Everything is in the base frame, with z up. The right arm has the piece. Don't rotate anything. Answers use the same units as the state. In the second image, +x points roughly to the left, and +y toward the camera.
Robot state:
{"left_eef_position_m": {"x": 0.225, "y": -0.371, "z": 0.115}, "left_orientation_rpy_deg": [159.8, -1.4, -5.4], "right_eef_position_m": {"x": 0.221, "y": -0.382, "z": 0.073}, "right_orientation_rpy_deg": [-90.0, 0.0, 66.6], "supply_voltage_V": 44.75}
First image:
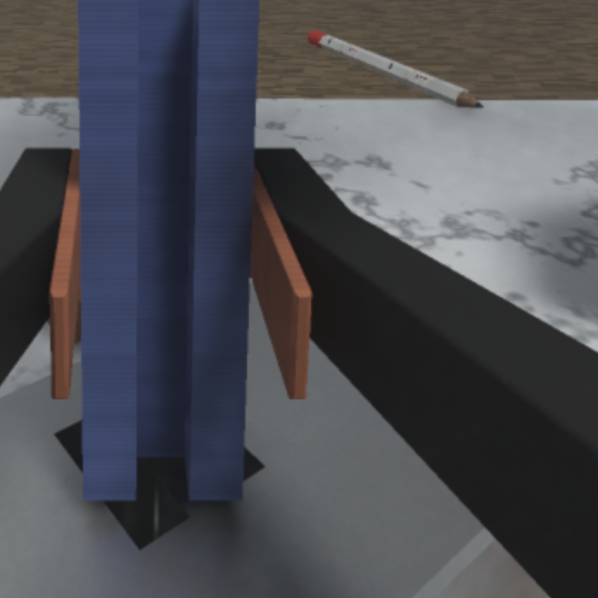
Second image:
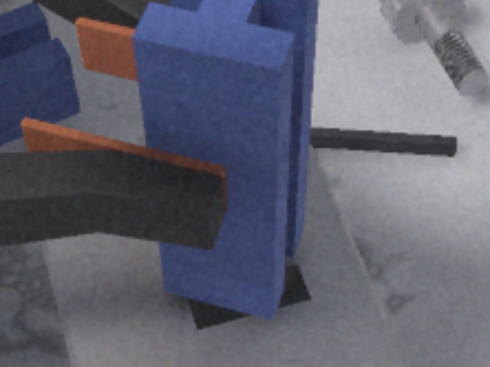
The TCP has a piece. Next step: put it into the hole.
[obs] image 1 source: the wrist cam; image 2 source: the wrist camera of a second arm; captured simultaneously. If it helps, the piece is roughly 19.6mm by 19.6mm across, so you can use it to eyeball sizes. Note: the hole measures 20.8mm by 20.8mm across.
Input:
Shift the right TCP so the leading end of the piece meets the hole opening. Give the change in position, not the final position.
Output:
{"x": 0.000, "y": 0.000, "z": -0.002}

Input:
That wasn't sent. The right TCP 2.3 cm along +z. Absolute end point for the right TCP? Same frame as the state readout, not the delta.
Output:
{"x": 0.221, "y": -0.382, "z": 0.096}
